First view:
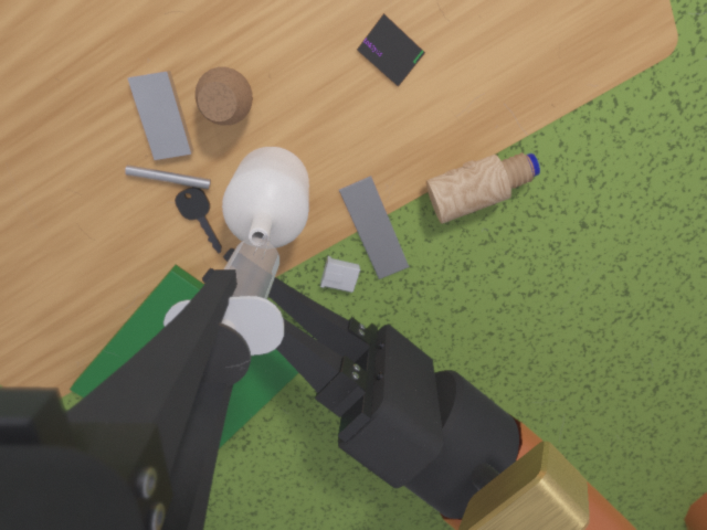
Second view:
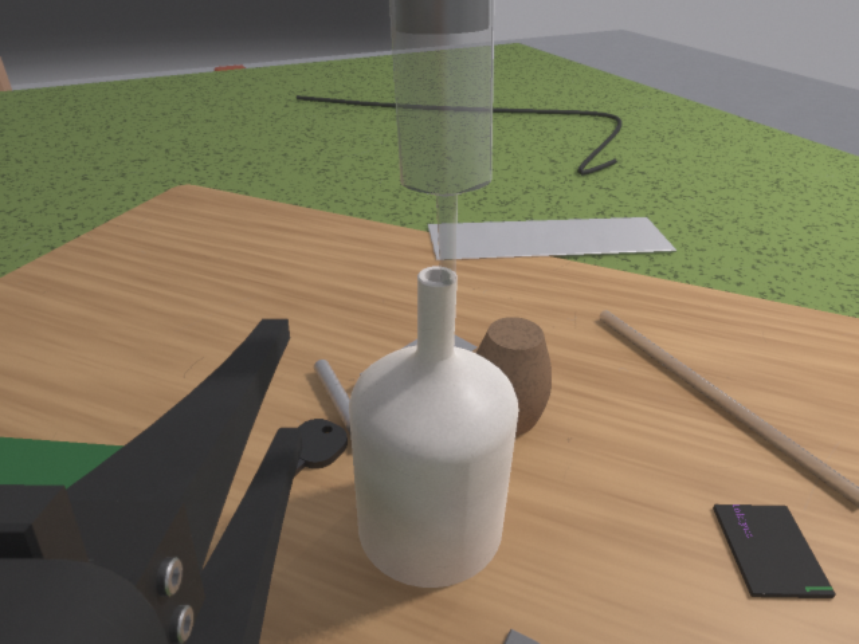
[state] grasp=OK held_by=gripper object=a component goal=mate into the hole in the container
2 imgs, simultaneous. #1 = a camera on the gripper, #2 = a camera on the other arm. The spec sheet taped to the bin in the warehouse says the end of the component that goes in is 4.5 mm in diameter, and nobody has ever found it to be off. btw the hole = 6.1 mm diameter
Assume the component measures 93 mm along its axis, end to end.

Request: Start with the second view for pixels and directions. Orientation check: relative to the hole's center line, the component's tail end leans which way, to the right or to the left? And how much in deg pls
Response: Left, 3 degrees

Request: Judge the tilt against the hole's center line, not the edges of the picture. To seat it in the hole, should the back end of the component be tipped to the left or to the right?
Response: right

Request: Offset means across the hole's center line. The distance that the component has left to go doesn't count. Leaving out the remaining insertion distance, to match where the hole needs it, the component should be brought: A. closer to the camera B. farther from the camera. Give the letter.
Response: B

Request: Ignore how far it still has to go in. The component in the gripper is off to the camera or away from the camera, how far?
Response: To the camera, 3.0 mm.

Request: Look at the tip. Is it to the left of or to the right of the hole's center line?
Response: Right

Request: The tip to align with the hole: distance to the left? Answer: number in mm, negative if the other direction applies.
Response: 2.6

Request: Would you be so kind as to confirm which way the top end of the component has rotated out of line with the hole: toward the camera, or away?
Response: Away

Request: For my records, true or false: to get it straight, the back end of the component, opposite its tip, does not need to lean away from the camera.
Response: True
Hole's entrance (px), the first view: (258, 237)
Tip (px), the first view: (266, 237)
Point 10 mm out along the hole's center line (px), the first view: (256, 246)
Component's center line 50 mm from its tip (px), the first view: (243, 287)
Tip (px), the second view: (448, 281)
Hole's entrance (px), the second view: (437, 275)
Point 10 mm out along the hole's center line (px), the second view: (438, 237)
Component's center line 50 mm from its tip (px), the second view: (442, 44)
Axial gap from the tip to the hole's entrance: 0.3 mm
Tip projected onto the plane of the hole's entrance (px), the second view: (448, 282)
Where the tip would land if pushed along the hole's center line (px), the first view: (266, 237)

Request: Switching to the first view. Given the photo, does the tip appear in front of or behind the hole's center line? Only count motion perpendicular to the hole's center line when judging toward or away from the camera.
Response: In front

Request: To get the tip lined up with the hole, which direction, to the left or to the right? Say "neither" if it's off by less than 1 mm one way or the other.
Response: Left

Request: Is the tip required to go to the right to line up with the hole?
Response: No
